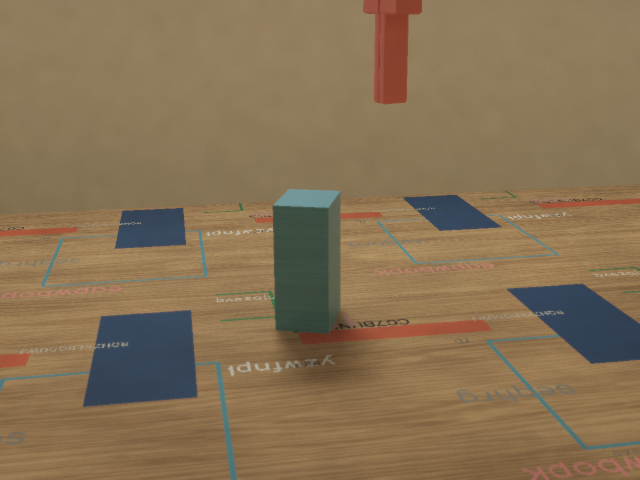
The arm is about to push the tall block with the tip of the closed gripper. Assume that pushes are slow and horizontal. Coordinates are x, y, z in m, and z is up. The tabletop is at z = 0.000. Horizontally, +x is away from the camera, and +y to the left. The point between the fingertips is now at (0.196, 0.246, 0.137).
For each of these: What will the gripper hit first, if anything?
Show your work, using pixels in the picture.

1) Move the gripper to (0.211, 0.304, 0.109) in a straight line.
Path of the gripper's tip: (390, 102) to (289, 147)
Height above the table: 0.137 m to 0.109 m
Nothing is in the way.
Answer: Nothing
